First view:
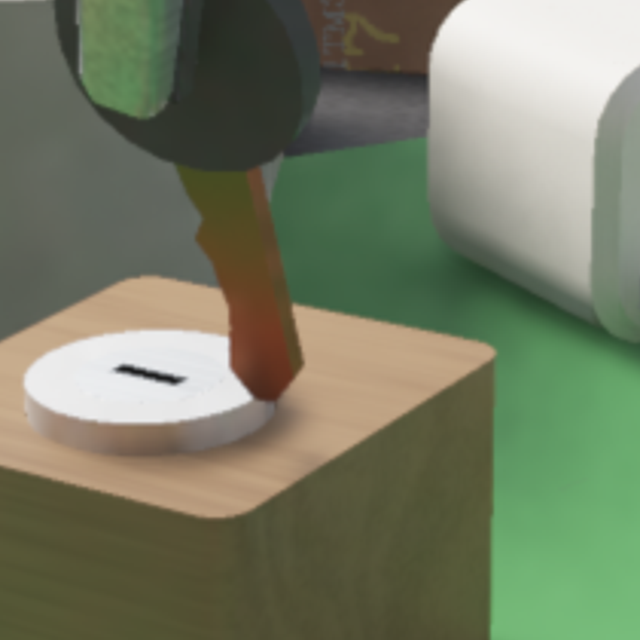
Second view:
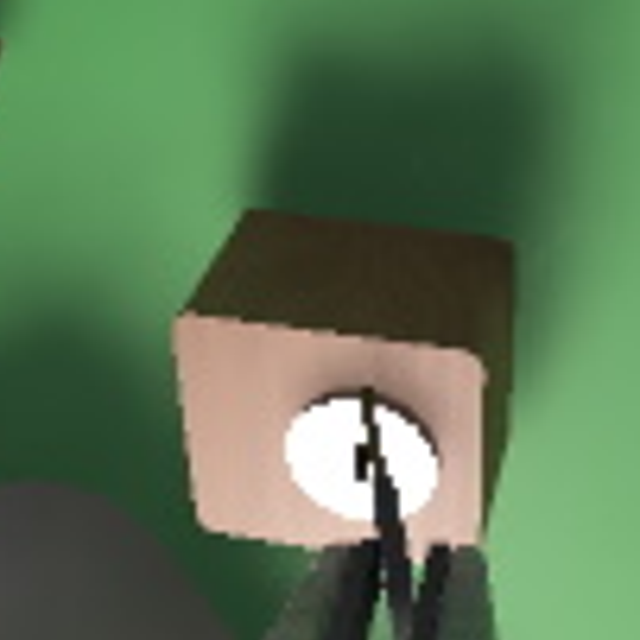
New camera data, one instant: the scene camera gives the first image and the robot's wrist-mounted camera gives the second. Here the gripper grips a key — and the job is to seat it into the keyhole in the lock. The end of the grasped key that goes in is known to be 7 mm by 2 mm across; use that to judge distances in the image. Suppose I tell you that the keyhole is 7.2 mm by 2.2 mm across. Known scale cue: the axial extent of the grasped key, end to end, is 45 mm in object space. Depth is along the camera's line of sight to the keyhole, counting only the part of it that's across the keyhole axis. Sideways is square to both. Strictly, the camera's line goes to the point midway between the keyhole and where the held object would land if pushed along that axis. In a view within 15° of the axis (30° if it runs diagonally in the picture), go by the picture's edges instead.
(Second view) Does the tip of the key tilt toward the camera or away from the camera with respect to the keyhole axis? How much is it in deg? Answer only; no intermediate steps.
8° away
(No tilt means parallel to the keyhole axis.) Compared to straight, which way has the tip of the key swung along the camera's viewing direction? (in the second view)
Away from the camera
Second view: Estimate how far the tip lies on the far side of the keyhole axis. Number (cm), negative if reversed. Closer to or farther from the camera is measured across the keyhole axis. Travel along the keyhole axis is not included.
-1.32
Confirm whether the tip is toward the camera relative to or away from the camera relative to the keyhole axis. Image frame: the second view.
toward
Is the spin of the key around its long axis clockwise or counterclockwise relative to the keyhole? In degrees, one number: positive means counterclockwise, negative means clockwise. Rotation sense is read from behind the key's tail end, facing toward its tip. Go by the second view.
5
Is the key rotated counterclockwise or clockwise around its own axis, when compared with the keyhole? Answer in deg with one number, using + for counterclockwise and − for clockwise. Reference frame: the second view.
5
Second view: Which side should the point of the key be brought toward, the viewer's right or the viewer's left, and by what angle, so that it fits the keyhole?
The viewer's right, 18°
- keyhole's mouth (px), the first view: (149, 375)
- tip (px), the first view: (269, 393)
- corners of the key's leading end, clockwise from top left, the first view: (263, 384), (285, 388), (274, 403), (252, 399)
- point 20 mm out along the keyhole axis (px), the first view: (140, 149)
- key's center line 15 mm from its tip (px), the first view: (234, 249)
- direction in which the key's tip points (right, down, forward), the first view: [0.23, 0.71, 0.66]
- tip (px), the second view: (365, 395)
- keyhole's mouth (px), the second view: (360, 463)
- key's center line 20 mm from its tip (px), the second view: (381, 490)
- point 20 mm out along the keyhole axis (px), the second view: (324, 559)
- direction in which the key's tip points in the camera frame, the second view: [-0.24, -0.47, 0.85]
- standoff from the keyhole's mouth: 0.14 cm
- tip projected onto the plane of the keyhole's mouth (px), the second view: (367, 389)
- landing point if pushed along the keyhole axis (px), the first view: (269, 409)
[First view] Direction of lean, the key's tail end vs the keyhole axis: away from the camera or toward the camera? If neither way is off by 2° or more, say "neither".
toward
